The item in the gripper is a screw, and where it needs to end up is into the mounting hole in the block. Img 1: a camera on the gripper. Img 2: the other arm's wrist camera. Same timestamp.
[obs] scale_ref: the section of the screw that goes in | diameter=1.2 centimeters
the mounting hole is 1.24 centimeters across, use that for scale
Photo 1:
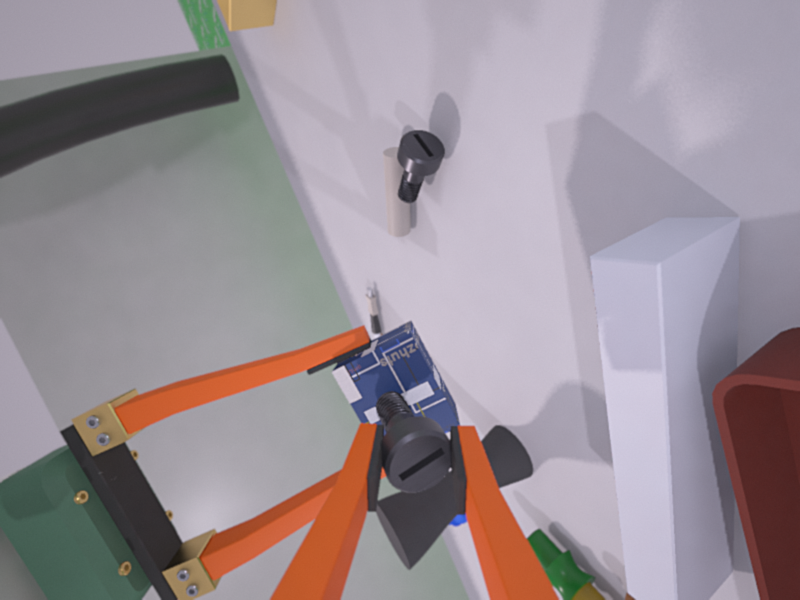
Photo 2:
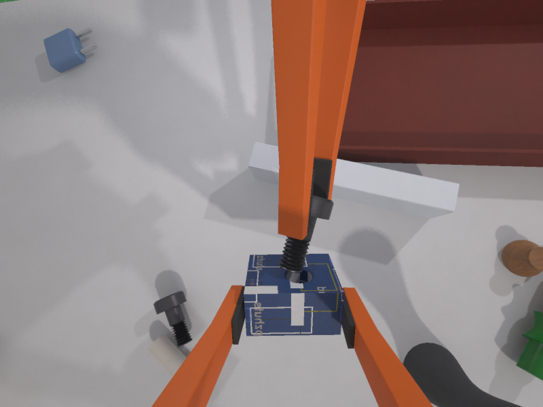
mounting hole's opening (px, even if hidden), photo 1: (393, 410)
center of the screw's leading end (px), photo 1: (389, 404)
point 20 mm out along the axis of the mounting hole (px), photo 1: (390, 434)
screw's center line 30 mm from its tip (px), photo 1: (414, 451)
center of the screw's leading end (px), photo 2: (290, 268)
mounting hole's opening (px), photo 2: (299, 274)
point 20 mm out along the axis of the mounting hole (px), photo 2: (299, 236)
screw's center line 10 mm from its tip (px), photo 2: (295, 248)
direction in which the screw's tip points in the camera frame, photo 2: [-0.25, 0.96, 0.09]
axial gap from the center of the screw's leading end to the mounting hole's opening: 3.0 mm
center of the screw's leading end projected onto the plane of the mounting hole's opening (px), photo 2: (290, 274)
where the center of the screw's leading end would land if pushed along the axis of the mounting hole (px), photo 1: (390, 401)
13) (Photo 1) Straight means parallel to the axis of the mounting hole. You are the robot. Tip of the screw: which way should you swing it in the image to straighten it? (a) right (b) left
a
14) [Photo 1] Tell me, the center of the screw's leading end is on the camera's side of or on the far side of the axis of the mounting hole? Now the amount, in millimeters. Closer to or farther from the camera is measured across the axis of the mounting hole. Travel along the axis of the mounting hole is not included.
camera's side, 3.8 mm
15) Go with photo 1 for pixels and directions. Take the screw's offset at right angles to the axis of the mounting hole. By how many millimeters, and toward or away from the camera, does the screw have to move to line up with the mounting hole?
3.8 mm away from the camera.
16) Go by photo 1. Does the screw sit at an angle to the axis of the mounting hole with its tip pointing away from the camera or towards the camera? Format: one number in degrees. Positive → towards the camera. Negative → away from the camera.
5
